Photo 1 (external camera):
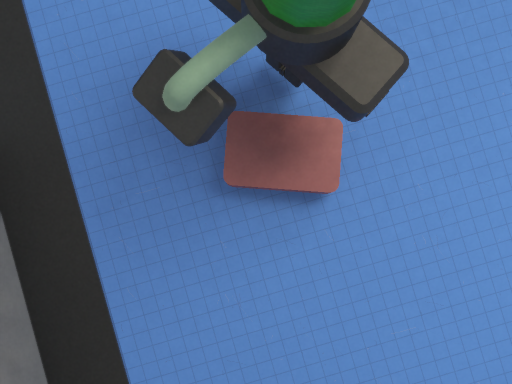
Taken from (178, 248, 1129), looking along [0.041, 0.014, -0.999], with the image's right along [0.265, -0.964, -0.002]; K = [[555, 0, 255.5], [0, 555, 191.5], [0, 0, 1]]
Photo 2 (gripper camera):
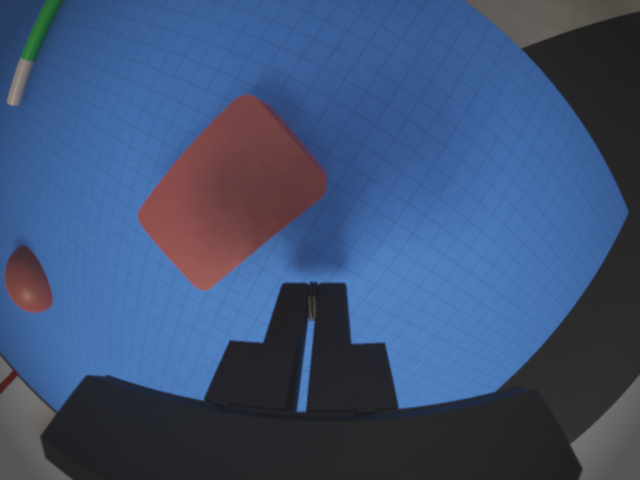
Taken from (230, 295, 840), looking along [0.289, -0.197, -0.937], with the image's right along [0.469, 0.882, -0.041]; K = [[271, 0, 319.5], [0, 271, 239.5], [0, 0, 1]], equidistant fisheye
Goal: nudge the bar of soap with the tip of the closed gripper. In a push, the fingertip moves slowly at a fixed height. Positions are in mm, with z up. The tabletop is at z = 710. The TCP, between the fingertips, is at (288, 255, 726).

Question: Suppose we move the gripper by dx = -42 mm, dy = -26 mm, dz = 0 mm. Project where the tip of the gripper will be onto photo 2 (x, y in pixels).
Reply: (226, 245)

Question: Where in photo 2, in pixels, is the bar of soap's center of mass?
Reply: (227, 196)

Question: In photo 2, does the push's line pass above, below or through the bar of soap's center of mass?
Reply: Below it

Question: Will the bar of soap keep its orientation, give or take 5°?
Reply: No

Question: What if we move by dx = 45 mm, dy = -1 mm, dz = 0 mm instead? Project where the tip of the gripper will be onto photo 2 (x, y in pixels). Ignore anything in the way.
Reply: (349, 351)

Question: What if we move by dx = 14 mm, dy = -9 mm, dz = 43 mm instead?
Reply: (305, 380)

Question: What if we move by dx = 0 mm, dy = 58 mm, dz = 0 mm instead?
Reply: (423, 243)

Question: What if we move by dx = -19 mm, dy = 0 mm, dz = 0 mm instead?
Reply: (295, 262)
